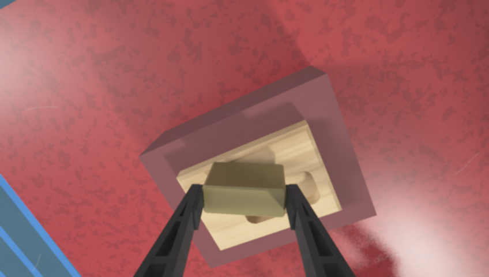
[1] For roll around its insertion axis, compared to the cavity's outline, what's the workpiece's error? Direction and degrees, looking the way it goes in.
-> Clockwise 25°
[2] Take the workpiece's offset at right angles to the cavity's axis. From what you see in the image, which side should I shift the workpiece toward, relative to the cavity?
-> The right
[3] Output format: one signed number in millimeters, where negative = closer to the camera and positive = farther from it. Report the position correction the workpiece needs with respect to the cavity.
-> 16
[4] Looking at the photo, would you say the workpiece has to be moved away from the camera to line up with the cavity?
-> Yes
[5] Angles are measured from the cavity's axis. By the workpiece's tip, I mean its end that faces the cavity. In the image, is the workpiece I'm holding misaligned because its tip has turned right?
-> Yes
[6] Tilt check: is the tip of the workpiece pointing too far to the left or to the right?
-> right
